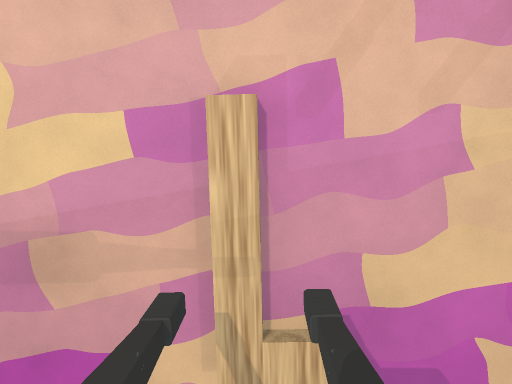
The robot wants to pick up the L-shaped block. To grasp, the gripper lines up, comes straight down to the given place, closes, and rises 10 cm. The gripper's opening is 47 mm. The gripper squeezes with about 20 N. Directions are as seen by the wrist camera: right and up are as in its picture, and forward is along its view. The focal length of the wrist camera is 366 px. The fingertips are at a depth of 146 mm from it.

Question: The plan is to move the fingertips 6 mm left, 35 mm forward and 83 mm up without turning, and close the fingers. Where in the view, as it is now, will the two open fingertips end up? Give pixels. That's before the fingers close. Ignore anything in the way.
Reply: (186, 114) and (281, 110)

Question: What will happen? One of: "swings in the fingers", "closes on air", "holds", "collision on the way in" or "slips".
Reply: holds
